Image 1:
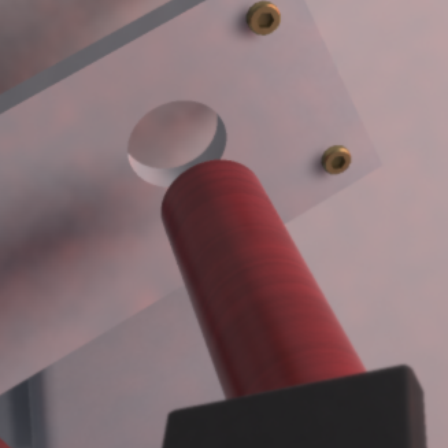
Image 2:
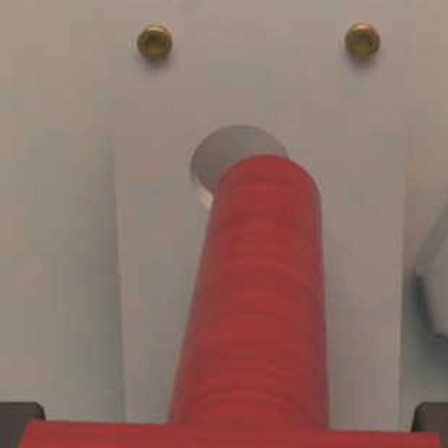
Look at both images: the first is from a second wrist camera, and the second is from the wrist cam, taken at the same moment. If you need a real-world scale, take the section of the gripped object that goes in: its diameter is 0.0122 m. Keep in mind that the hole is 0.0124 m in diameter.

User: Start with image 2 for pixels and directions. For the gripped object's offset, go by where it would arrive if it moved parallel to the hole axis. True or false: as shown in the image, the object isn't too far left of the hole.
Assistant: True
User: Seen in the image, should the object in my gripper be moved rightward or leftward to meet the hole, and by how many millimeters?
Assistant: Leftward, 3 mm
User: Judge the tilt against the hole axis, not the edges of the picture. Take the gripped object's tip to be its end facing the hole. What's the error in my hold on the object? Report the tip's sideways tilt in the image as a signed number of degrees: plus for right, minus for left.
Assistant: 3°
